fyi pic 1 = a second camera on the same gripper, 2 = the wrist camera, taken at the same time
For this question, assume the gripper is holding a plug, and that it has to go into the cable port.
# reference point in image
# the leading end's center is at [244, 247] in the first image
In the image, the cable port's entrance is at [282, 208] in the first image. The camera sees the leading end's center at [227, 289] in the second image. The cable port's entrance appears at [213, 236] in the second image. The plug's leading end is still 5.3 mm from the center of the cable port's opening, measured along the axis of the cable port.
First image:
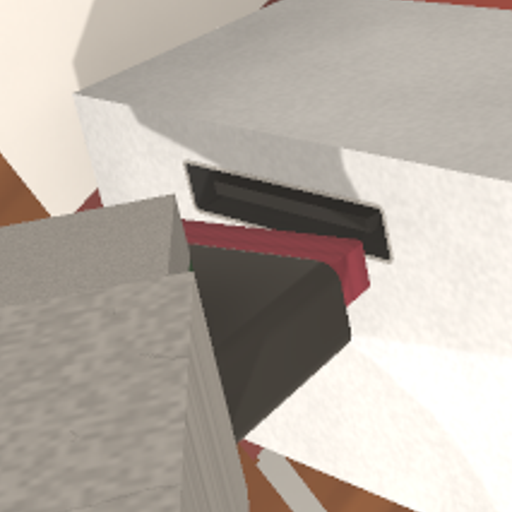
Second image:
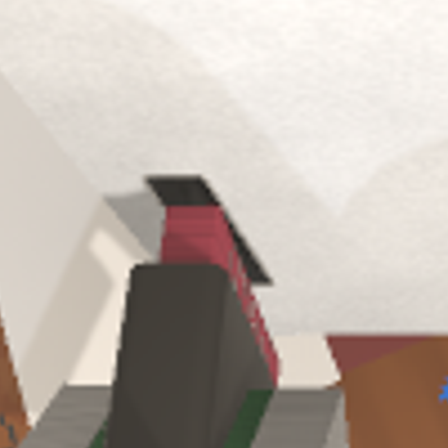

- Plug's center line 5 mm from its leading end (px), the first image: [213, 271]
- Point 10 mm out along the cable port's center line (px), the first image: [203, 251]
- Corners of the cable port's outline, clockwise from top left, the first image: [185, 162], [381, 208], [391, 261], [196, 208]
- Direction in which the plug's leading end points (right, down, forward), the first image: [0.57, -0.47, 0.68]
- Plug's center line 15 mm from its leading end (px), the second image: [211, 434]
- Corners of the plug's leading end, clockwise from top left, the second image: [166, 203], [220, 203], [280, 360], [234, 360]
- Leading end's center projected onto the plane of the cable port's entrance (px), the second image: [231, 236]
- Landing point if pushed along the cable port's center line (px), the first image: [285, 224]
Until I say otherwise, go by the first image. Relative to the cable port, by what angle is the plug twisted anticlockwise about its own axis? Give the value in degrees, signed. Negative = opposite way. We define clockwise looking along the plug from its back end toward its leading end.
-1
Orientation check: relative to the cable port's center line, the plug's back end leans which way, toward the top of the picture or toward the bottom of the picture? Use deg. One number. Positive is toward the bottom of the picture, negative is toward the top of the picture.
+6
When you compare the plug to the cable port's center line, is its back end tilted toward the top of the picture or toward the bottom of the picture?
Down
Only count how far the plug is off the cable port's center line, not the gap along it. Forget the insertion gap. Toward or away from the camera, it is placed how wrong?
Too far away from the camera
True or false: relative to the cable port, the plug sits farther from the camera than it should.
True
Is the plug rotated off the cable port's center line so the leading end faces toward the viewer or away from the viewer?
Away
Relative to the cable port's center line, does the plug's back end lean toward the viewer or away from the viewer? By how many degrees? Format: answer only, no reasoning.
Toward, 11 degrees
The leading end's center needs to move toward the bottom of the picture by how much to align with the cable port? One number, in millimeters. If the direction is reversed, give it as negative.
-1
